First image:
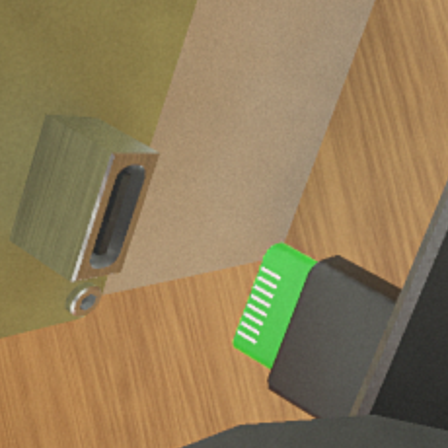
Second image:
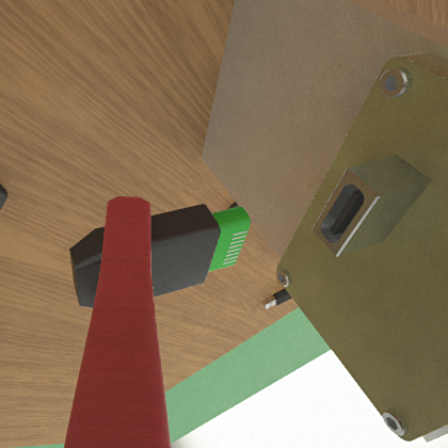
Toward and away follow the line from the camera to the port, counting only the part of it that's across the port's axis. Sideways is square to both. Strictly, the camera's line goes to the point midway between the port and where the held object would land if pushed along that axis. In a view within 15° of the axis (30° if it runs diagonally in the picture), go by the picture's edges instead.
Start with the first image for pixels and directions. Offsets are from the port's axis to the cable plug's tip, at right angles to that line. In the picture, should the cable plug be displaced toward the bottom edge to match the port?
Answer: Yes
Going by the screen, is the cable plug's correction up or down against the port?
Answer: The correction is down on the screen.
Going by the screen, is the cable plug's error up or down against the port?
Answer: The error is up on the screen.
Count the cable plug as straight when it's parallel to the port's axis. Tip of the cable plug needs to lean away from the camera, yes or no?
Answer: Yes
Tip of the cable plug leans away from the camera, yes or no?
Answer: No
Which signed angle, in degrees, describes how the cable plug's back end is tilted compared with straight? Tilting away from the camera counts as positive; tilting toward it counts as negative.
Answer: +2.1°
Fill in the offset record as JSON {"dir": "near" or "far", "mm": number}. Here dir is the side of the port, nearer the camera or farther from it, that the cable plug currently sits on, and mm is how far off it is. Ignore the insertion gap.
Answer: {"dir": "far", "mm": 2.2}
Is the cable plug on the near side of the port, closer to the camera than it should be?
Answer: No
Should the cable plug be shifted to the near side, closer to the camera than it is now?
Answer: Yes
